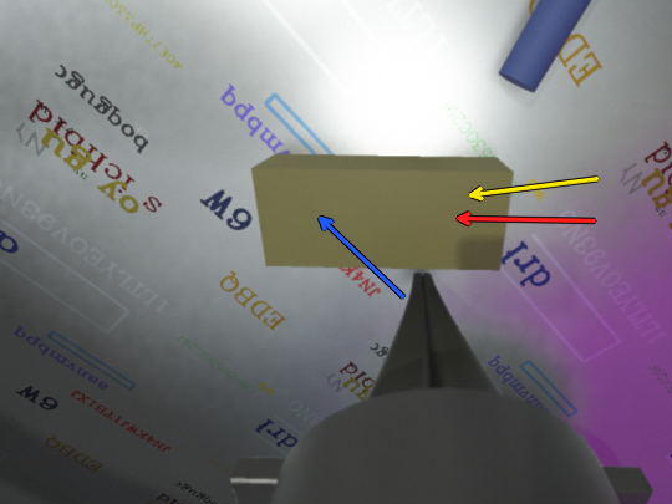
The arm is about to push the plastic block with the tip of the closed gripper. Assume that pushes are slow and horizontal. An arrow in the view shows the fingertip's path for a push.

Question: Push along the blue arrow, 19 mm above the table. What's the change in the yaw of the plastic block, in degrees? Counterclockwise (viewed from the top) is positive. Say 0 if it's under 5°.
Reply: -28
